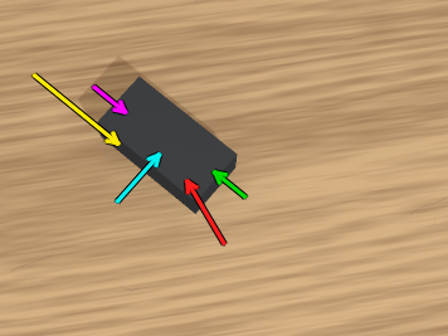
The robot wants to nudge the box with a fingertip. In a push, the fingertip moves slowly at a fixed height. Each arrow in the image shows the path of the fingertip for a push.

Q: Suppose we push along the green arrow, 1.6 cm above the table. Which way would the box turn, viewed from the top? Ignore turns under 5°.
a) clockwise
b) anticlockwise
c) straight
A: c
